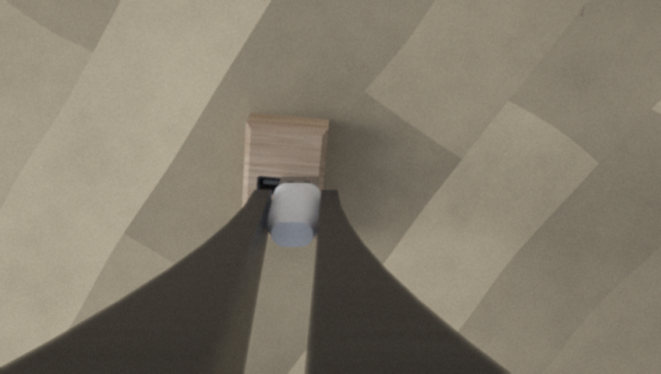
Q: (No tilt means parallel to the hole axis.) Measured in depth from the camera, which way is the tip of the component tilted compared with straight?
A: Toward the camera

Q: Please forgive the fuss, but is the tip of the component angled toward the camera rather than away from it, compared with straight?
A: Yes

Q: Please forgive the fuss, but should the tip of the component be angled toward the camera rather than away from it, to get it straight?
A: No

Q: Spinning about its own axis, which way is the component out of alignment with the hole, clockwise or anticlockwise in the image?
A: It's out anticlockwise.

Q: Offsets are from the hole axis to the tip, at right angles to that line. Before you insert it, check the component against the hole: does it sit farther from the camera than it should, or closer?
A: Closer

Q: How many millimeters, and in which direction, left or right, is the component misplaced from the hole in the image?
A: 6.7 mm, right

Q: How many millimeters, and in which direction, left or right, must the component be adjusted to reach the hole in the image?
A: 6.7 mm, left
